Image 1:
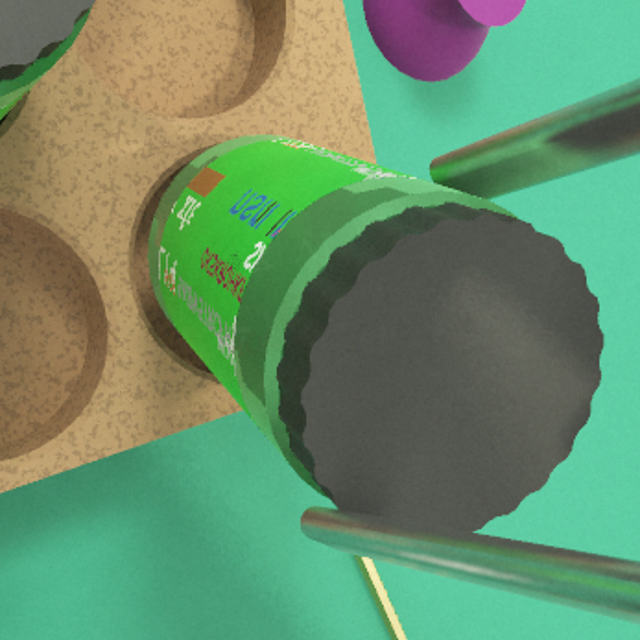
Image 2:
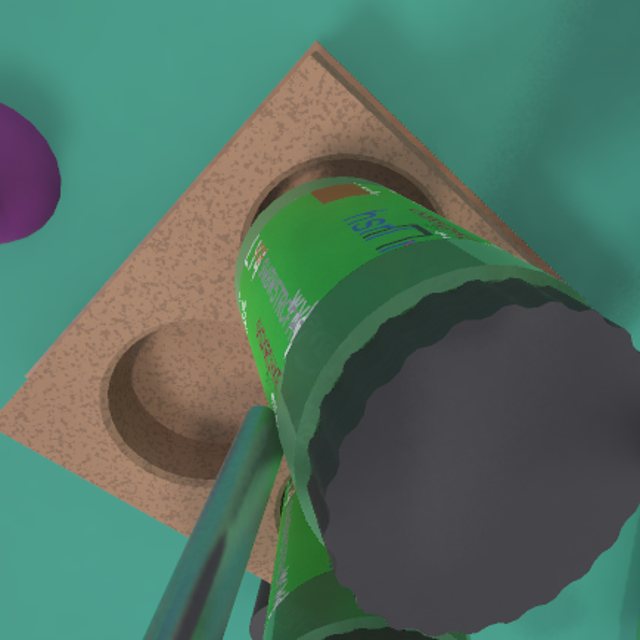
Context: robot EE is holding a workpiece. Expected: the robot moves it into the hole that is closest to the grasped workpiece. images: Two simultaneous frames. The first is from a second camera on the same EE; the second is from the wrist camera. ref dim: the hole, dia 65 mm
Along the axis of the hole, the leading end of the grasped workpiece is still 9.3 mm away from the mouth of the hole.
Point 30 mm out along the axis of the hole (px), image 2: (347,295)
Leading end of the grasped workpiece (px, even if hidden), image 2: (338,275)
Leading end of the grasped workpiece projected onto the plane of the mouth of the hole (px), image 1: (246,252)
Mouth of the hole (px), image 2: (348,259)

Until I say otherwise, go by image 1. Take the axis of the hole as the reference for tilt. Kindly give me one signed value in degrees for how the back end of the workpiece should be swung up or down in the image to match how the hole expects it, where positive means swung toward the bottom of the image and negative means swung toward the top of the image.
-14°

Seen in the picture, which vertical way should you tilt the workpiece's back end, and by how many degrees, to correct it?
Up, 14°
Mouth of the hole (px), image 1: (247,265)

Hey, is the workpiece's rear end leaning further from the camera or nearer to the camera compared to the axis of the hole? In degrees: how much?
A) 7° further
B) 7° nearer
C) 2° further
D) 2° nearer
B
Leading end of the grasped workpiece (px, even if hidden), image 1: (260,251)
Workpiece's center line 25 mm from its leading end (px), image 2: (361,302)
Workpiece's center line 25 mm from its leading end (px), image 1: (291,272)
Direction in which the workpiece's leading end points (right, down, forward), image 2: [-0.39, -0.30, 0.87]

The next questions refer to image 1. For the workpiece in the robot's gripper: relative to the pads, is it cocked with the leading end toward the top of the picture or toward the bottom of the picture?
Up
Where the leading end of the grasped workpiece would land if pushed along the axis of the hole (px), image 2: (339,265)
